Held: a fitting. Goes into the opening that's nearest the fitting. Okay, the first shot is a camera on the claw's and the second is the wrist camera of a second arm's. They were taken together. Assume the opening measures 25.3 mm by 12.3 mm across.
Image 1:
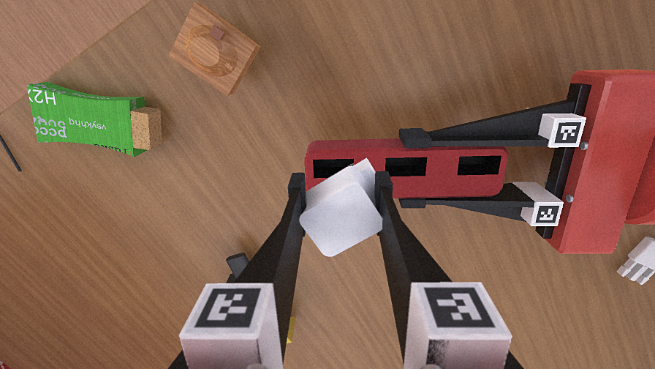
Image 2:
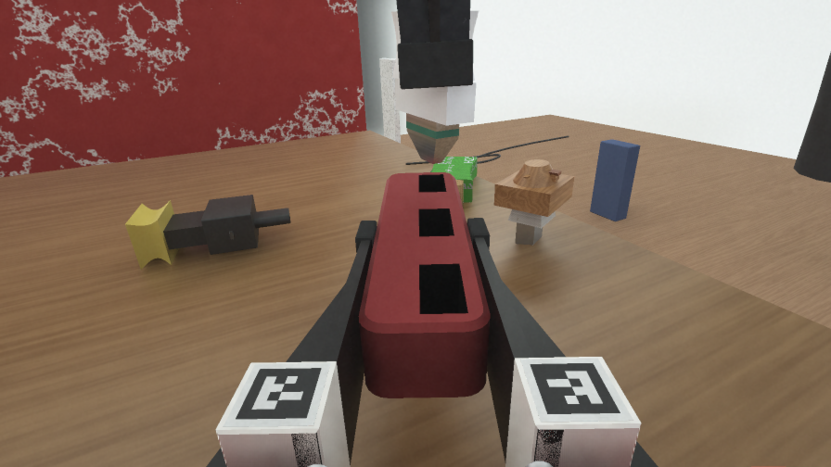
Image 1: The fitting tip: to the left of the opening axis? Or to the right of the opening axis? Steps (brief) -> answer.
Leading end at (339, 175), opening at (333, 168)
Gap along the axis ≈ 11.8 mm
Pushed straight in, it lands at (338, 168)
Its miss has a component of 5.4 px to the right
Scale that way ≈ 1.6 px/mm
Offset = 5.4 / 1.6 = 3.4 mm
Answer: Right

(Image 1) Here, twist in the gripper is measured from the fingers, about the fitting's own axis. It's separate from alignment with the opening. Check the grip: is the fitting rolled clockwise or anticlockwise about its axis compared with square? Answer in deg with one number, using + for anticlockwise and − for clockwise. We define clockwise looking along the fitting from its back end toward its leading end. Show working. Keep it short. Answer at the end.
Across its leading end, its midline runs from (331, 179) to (346, 171)
Square in the fingers, that would run from (330, 175) to (347, 175)
So it's rolled about 31° anticlockwise
Answer: 31

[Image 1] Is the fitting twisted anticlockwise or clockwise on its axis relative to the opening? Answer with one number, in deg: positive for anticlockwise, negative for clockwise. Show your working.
Across its leading end, its midline runs from (331, 179) to (346, 171)
Matched to the opening, that would run from (330, 175) to (347, 175)
So it's rolled about 31° anticlockwise
Answer: 31

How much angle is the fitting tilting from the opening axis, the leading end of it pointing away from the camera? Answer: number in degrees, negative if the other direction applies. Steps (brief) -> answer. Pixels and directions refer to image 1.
If it were straight, the fitting would be seen about 21° from end-on
It's seen about 19° from end-on
Its back end leans 21 - 19 = 2° nearer to the camera, so its leading end points further from the camera
Answer: 2
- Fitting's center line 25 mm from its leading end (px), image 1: (340, 191)
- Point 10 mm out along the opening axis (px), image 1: (333, 174)
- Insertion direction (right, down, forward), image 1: [0.02, -0.38, 0.92]
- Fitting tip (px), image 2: (431, 160)
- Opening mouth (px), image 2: (431, 182)
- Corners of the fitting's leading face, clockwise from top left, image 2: (420, 158), (429, 157), (441, 162), (432, 164)
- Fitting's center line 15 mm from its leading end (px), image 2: (431, 127)
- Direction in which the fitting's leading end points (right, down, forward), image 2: [0.00, 0.90, 0.44]
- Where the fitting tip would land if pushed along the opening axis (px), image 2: (431, 185)
